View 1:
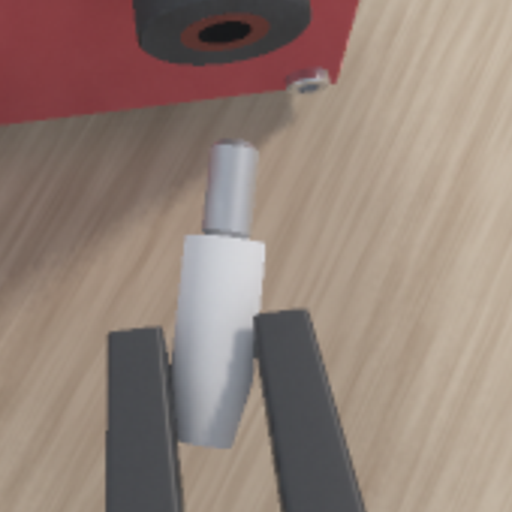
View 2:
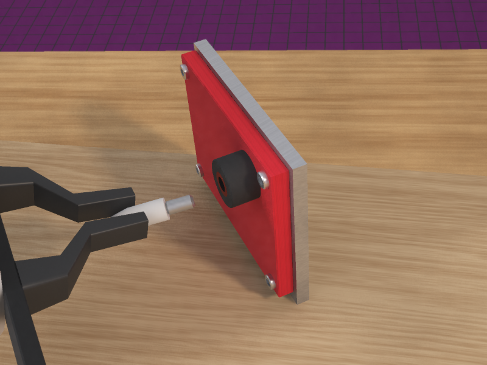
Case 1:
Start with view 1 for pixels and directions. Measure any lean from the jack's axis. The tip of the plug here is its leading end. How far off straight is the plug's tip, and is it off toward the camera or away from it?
7.2°, toward the camera
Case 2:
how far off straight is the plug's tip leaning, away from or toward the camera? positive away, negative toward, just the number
-7.2°
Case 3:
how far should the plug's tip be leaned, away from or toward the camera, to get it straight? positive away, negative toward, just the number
+7.2°
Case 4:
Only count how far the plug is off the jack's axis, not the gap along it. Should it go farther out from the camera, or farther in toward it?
Farther in toward the camera, 3.6 mm.
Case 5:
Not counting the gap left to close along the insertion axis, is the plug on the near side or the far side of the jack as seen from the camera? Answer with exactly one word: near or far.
far
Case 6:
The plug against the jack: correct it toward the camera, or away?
toward the camera
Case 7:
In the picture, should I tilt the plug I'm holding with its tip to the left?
Yes
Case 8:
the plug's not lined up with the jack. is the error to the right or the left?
to the left
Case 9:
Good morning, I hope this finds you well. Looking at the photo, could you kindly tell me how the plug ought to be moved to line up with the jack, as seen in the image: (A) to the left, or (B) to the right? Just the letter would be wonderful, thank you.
B
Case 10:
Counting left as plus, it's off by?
0.7 mm
